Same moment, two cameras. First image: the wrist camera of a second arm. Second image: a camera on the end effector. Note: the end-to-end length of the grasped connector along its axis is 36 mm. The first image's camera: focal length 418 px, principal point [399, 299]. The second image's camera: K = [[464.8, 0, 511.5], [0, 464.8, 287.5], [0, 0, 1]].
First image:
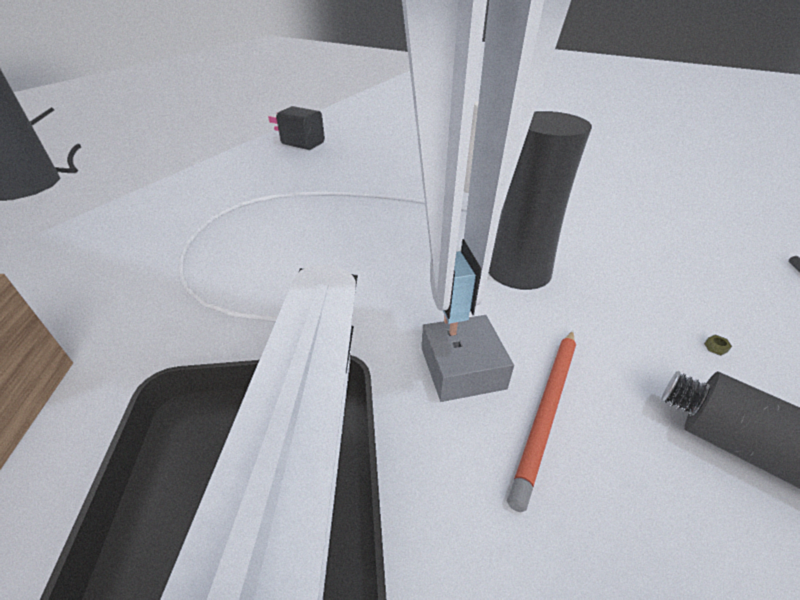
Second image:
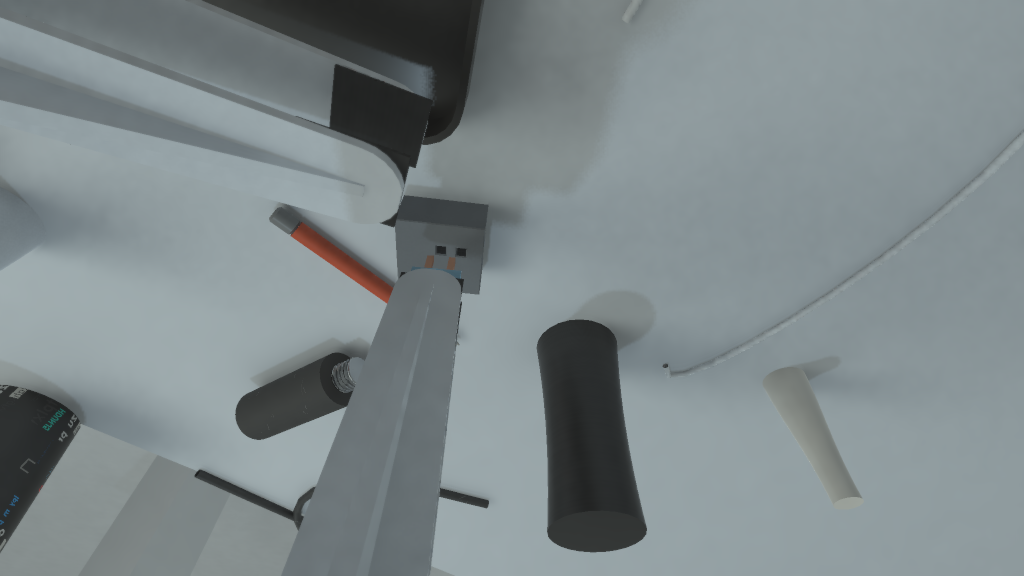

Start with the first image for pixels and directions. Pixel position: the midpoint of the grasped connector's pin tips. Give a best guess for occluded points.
[449, 327]

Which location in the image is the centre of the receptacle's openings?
[454, 337]

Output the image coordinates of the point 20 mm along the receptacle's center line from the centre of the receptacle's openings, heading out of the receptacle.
[458, 306]

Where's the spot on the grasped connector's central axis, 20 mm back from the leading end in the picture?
[453, 293]

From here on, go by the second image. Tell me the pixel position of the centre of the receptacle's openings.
[451, 251]

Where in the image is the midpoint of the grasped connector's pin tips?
[441, 259]

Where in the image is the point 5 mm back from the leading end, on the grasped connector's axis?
[439, 267]

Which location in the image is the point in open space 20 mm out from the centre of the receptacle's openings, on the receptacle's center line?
[444, 284]

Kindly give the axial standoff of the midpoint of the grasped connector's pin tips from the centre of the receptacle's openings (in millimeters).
10

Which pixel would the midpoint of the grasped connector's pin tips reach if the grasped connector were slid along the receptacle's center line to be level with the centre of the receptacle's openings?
[445, 243]

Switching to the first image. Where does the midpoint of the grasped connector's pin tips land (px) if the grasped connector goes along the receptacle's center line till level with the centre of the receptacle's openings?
[448, 342]

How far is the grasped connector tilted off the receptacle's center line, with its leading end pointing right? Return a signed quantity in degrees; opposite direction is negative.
0.0

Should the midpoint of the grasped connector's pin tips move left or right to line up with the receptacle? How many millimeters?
3 mm right

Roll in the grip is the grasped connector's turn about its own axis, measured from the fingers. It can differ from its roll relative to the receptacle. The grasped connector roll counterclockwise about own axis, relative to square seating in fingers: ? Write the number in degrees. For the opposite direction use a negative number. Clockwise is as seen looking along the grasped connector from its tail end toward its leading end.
2.2

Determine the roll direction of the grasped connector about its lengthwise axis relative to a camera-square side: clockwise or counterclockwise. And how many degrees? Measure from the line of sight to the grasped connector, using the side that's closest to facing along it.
23.8° counterclockwise

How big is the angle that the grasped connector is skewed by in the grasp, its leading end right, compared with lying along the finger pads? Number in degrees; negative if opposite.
0.0

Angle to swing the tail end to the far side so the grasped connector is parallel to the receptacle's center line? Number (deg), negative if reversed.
0.0

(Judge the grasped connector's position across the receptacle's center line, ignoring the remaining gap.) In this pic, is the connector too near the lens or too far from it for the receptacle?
Too near

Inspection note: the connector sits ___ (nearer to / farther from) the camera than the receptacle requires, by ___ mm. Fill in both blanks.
Nearer to, 4 mm
